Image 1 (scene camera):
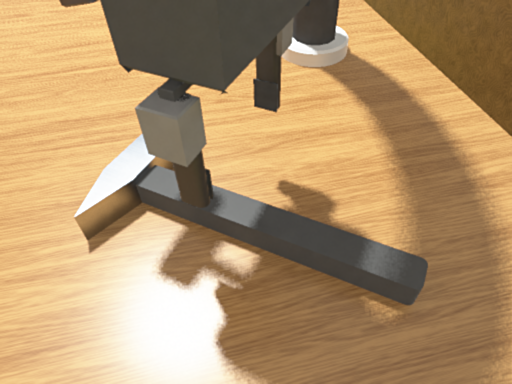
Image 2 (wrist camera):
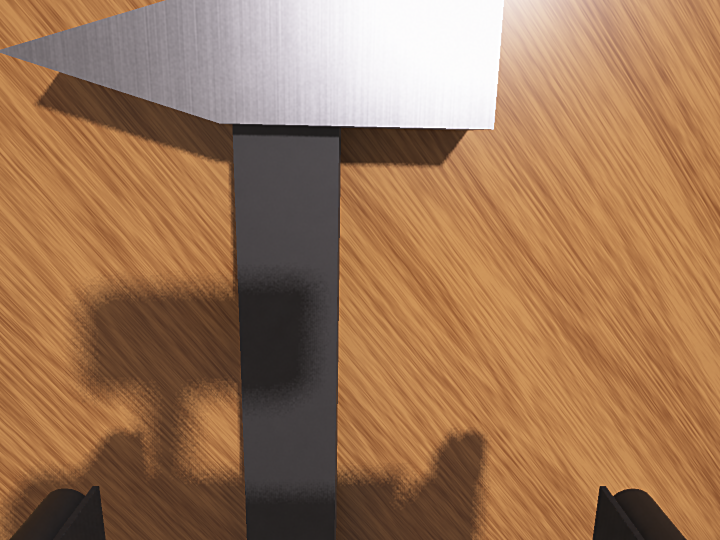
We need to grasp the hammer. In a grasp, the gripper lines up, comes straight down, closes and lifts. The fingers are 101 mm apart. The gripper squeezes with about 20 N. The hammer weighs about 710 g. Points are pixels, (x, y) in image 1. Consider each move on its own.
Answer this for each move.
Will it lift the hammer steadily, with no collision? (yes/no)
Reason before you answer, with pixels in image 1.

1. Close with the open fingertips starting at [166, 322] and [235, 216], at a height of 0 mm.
Way in: a finger hits the hammer at [245, 203].
Answer: no

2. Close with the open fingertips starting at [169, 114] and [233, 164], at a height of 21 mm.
Way in: clear.
Between the pads: nothing. They close 7 mm to the side of it.
Answer: no
